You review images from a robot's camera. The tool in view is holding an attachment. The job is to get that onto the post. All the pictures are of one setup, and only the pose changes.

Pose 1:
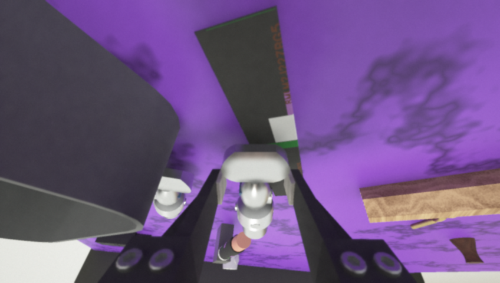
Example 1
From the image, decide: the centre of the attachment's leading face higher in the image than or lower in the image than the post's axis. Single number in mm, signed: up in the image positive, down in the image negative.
4.6
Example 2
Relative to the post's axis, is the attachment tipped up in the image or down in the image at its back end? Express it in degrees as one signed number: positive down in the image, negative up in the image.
-16
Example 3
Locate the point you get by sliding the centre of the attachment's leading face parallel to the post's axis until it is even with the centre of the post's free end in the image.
(244, 234)

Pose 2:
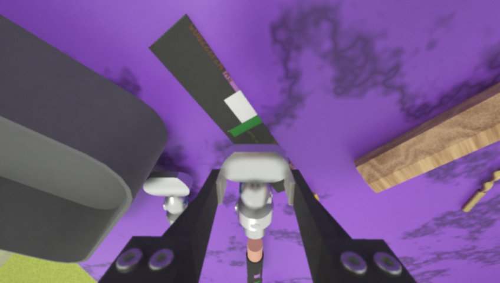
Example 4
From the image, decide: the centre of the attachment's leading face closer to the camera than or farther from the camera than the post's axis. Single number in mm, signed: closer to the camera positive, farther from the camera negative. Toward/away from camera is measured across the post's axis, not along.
0.0
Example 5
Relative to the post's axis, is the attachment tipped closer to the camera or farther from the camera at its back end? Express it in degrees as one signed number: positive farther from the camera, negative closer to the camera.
0
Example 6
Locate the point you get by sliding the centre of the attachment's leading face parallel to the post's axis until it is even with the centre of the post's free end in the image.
(254, 243)

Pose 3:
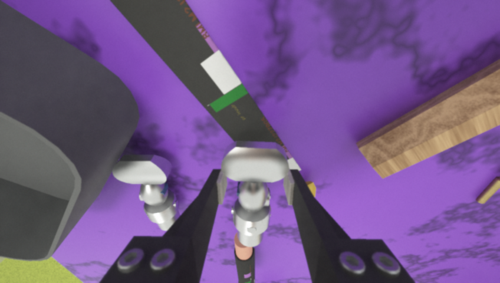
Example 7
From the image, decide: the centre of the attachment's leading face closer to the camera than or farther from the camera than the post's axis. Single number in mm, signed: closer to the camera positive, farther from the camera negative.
-0.1
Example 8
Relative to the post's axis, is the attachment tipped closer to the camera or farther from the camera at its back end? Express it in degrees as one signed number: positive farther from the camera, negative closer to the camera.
6
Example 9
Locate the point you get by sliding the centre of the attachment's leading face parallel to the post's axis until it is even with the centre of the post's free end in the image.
(250, 237)

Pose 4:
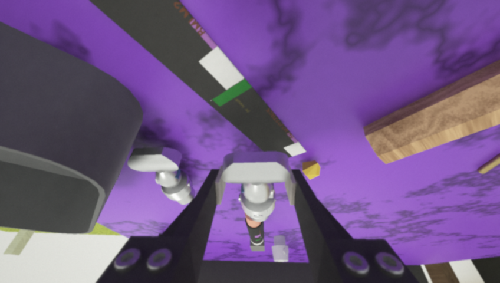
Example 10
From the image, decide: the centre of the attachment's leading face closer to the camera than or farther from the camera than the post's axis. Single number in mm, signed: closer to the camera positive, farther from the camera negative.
0.6
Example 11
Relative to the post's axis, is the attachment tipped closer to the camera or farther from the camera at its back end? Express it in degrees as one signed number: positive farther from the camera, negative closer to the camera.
0
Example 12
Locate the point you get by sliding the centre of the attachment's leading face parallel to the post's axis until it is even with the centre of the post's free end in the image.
(259, 212)

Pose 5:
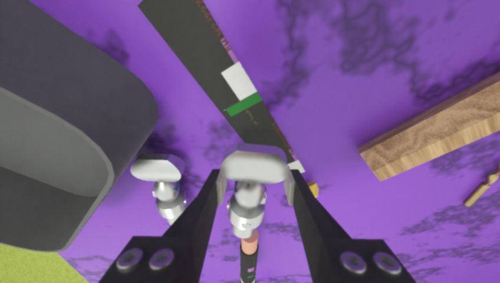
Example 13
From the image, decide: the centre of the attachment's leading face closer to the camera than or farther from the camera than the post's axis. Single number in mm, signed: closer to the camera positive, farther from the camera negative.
-0.3
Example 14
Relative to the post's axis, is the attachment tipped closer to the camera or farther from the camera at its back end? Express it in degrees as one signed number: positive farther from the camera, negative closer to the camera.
0
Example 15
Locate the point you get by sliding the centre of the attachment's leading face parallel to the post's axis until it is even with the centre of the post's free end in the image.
(243, 233)
